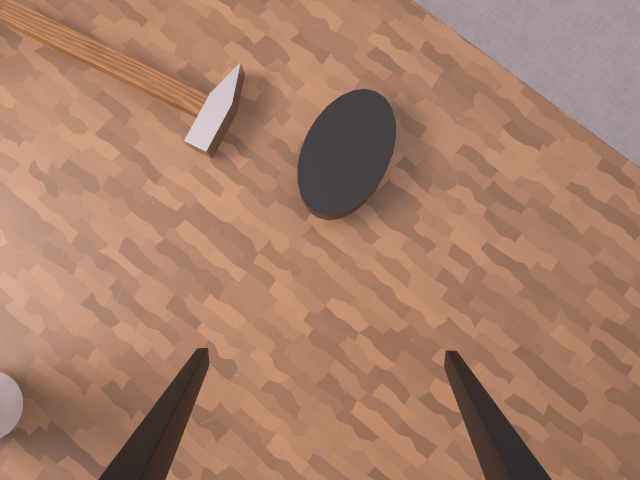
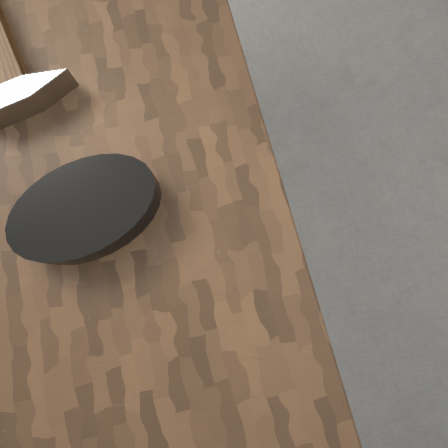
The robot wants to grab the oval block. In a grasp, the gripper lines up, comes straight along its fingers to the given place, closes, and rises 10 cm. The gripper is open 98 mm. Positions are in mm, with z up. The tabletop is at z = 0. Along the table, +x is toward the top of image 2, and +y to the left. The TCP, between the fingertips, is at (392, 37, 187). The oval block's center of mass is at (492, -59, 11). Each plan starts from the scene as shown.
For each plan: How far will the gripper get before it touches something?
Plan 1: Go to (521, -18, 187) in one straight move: All the way
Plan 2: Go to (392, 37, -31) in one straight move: About 186 mm
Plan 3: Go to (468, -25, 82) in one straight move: All the way
